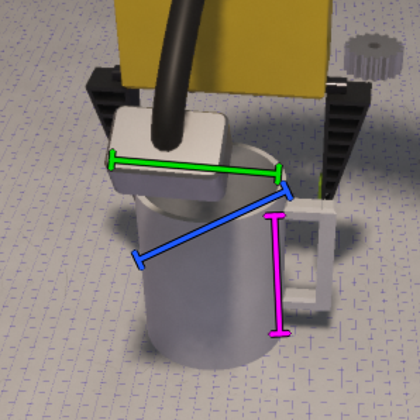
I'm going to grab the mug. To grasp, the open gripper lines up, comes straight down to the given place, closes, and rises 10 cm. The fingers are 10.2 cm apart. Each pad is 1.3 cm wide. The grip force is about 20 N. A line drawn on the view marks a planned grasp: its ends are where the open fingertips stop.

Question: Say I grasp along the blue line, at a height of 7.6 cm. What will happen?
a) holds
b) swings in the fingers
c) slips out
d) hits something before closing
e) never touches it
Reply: a
